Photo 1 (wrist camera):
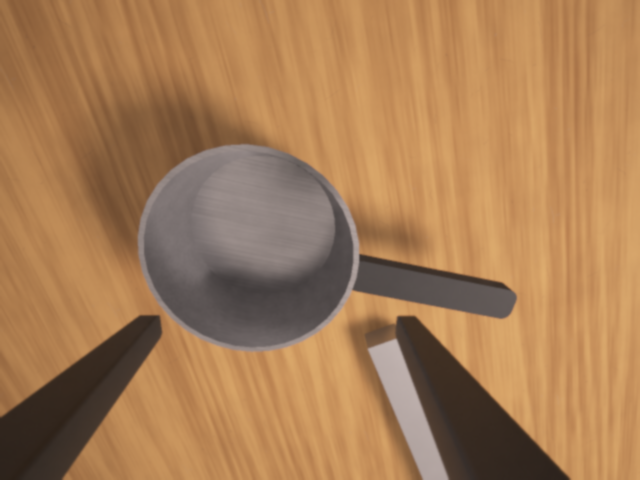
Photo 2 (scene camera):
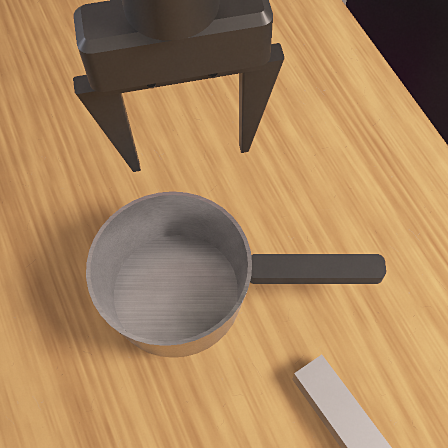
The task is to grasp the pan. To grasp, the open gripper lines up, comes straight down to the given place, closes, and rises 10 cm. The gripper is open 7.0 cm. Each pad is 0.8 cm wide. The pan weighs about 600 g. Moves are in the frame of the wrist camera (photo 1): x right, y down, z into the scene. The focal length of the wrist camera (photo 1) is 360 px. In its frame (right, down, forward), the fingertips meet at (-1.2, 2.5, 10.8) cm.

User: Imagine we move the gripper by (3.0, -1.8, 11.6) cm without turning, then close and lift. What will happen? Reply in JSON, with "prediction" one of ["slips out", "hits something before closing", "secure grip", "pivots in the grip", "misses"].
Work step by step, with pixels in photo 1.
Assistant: Open fingertips: (291, 251) and (404, 251)
Their height above the table: 7.3 cm
Way in: clear.
Between the pads: nothing. They close 0.4 cm short of it.
Answer: {"prediction": "misses"}
